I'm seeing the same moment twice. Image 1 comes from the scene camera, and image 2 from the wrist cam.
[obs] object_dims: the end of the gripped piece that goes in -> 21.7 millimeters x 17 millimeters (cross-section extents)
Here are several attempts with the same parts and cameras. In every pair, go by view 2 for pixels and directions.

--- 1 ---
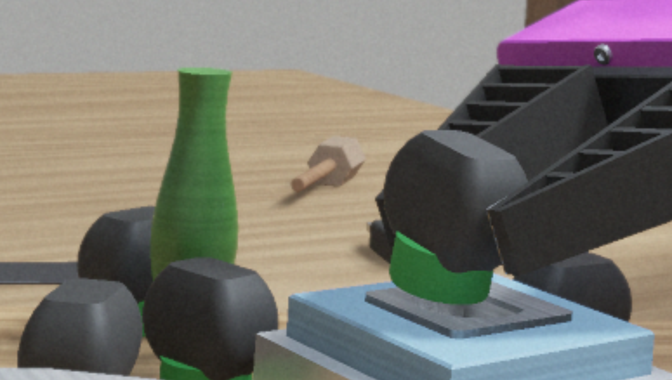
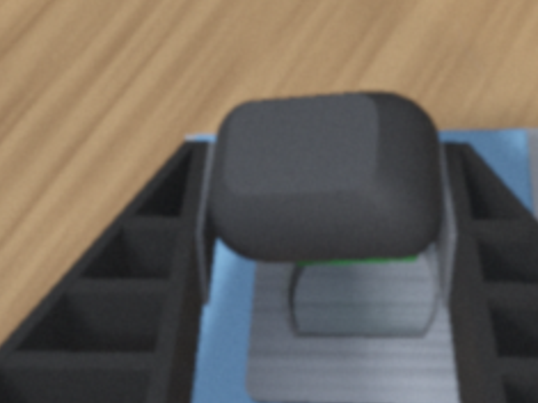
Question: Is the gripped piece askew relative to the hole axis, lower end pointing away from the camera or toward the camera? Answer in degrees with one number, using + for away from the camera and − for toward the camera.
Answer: 0
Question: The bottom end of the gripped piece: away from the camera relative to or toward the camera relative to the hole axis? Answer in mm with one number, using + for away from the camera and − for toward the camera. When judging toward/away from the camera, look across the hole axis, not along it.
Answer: 7.8
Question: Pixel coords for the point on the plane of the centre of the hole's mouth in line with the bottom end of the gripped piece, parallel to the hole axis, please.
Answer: (361, 236)
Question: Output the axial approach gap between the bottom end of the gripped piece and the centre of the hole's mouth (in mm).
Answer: 4.4

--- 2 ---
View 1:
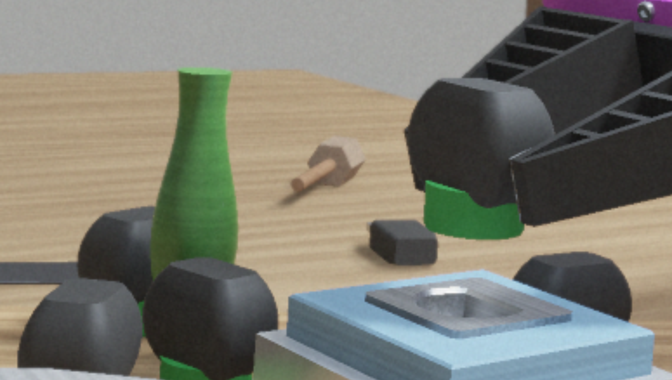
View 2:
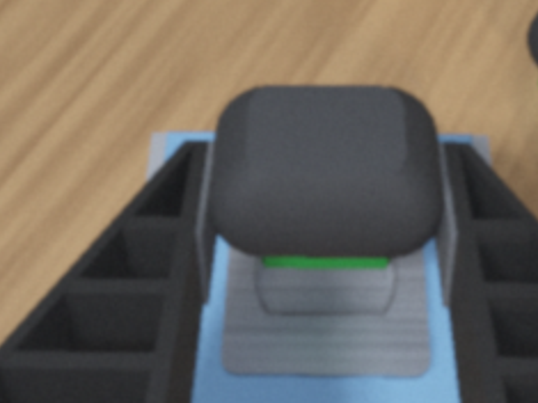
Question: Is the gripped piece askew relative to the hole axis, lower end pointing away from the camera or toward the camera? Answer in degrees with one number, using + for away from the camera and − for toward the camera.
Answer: 0
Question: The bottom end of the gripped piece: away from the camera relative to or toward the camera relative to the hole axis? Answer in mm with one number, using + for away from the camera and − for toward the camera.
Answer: 0.0
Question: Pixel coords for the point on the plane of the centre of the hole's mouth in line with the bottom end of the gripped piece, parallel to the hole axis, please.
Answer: (325, 271)
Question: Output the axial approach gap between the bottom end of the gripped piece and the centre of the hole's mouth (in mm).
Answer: 15.7
